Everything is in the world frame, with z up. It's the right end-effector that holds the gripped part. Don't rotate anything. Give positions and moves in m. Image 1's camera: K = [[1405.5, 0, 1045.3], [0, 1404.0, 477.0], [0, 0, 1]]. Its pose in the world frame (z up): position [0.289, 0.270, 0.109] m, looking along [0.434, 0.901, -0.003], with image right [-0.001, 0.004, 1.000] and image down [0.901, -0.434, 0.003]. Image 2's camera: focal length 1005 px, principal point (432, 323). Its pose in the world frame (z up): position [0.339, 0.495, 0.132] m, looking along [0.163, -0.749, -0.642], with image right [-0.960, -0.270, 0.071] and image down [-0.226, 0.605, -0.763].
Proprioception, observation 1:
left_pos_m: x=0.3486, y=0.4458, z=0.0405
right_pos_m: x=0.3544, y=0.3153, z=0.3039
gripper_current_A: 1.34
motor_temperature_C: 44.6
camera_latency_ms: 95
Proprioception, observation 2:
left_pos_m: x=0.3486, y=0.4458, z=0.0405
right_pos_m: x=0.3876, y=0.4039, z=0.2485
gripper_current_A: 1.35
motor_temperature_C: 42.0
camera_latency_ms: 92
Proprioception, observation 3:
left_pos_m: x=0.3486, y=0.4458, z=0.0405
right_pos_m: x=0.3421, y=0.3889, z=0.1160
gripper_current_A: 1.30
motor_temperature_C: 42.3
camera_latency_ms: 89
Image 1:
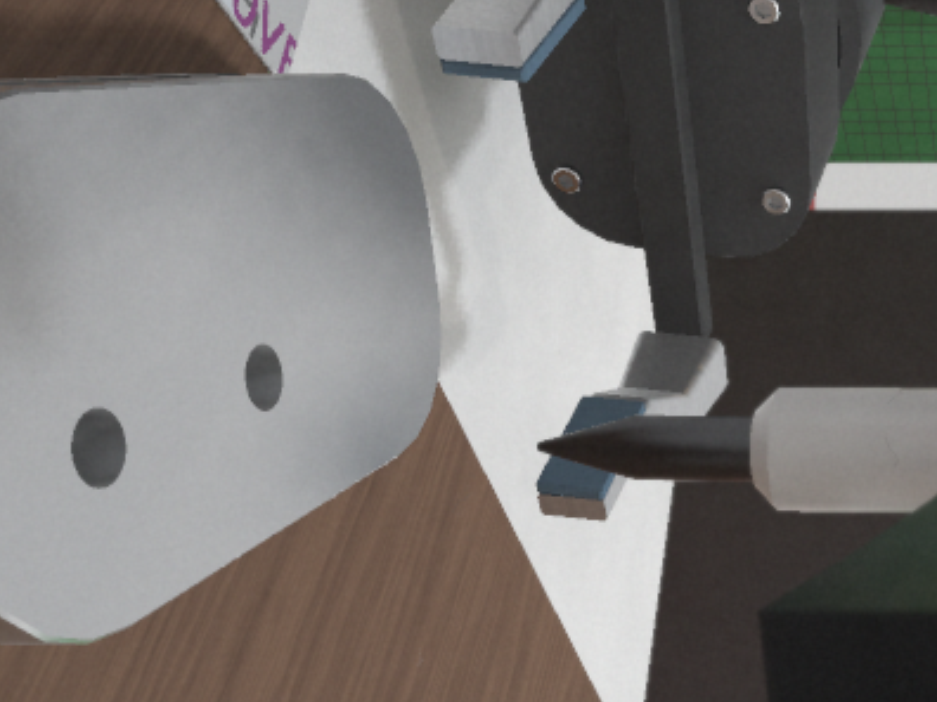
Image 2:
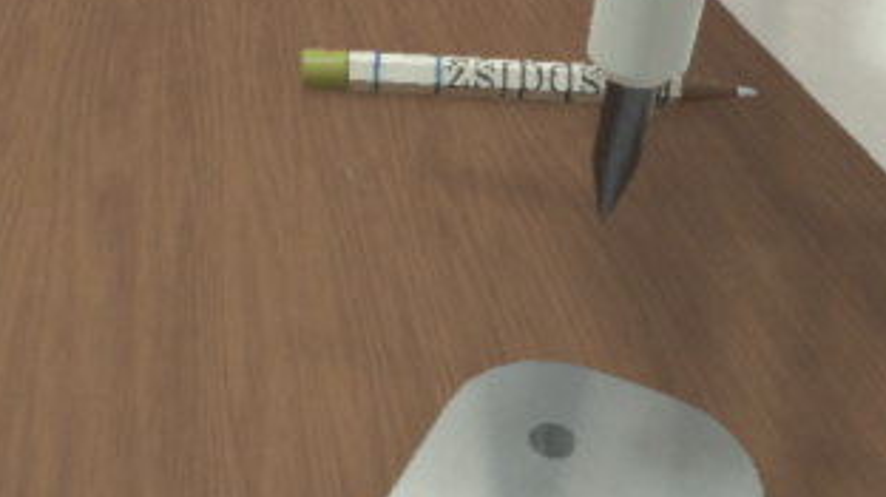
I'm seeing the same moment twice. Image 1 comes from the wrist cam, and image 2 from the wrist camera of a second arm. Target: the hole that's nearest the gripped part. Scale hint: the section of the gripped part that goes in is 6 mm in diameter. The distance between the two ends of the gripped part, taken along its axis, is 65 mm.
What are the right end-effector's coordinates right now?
x=0.3421, y=0.3889, z=0.1160
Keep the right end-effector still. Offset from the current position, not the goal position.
x=0.0000, y=0.0000, z=0.0000
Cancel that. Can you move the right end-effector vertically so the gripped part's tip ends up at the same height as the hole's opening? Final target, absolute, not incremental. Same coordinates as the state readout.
x=0.3421, y=0.3889, z=0.0757
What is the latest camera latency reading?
89 ms
